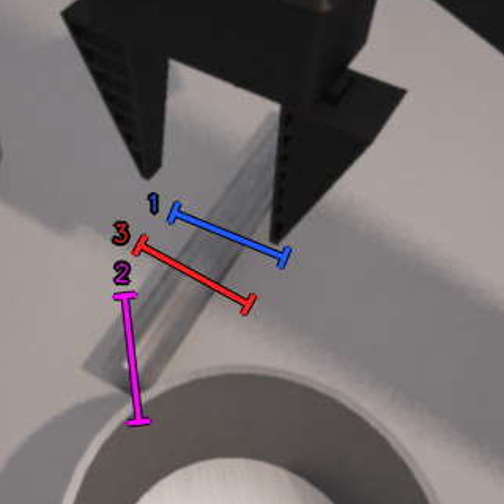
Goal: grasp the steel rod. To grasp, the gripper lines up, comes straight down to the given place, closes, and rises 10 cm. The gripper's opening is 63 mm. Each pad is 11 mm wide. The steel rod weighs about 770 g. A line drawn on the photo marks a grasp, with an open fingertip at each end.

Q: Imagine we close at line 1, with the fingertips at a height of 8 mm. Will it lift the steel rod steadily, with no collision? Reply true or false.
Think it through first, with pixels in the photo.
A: Open fingertips: [173, 212] and [284, 257]
Way in: clear.
The fingers overlap it by 17 mm from their tips.
Width at the pads: 25 mm
Once gripped, the pads press on it head-on.
Weight: about 770 g
Center of mass: [228, 227], 1 mm horizontally from the middle of where it's gripped
The pads can hold that.
Answer: true
